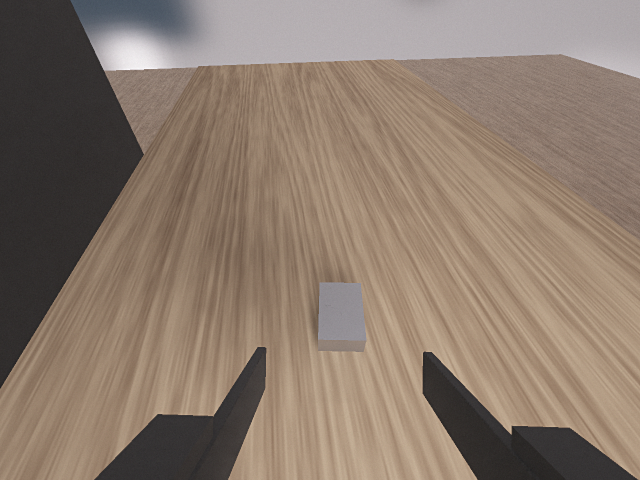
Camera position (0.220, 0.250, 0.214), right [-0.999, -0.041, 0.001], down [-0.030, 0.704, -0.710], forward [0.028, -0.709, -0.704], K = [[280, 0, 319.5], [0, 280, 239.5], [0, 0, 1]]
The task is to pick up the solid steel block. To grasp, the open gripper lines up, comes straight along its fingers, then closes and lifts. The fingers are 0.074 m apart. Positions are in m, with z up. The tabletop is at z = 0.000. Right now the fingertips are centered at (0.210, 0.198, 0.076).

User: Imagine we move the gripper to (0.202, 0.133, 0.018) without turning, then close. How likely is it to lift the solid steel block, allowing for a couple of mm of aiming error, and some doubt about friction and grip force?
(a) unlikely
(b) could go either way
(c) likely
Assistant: c
